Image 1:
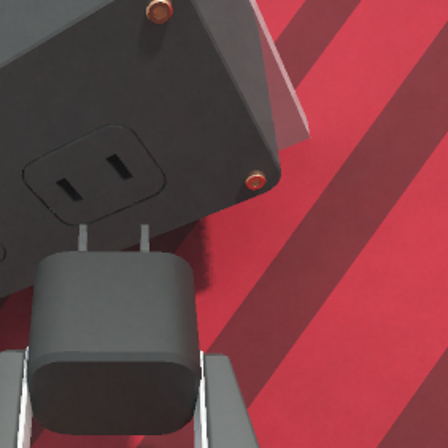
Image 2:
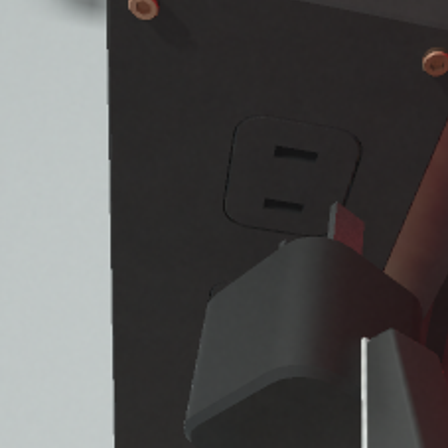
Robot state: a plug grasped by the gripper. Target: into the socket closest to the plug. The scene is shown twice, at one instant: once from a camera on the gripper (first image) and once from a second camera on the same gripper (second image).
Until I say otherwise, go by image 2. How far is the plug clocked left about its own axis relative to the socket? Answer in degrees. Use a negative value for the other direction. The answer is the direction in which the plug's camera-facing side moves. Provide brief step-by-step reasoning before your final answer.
Across its tip, its midline runs from (307, 221) to (334, 241)
Matched to the socket, that would run from (302, 227) to (339, 235)
So it's rolled about 32° right
Final answer: -32
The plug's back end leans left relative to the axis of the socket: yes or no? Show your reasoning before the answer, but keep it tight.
Tip at (321, 231)
30 mm back along its center line: (306, 376)
If it were straight, that would be at (314, 382)
The difference has a component of 8.7 px left
At about 6.62 px/mm, that's 8.7 / 6.62 = 1.3 mm
Its back end leans asin(1.3 / 30) = 2° that way, so its tip points right
Final answer: yes
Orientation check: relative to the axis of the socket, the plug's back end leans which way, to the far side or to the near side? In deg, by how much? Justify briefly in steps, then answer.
If it were straight, the plug would be seen about 48° from end-on
It's seen about 45° from end-on
Its back end leans 48 - 45 = 3° to the near side, so its tip points to the far side
Final answer: near side, 3°
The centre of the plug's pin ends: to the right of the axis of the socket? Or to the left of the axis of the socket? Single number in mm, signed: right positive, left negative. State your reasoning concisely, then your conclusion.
Tip at (321, 231), socket at (289, 181)
Gap along the axis ≈ 11.7 mm
Pushed straight in, it lands at (323, 180)
Its miss has a component of 33.8 px right
Scale that way ≈ 5.67 px/mm
Offset = 33.8 / 5.67 = 6.0 mm
Final answer: +6.0
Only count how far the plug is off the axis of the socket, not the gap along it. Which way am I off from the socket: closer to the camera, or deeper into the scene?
Closer to the camera.
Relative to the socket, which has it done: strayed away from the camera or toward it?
toward
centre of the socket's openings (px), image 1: (94, 179)
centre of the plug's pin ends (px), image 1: (113, 234)
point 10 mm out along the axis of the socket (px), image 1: (93, 214)
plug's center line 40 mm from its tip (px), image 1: (113, 394)
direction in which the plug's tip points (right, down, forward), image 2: [0.09, -0.84, 0.54]
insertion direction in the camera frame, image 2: [0.05, -0.87, 0.50]
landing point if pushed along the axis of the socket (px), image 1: (114, 194)
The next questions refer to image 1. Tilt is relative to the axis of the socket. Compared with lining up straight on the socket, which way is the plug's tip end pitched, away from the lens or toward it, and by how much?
Away from the lens, 4°
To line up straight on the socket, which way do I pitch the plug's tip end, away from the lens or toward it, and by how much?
Toward the lens, 4°
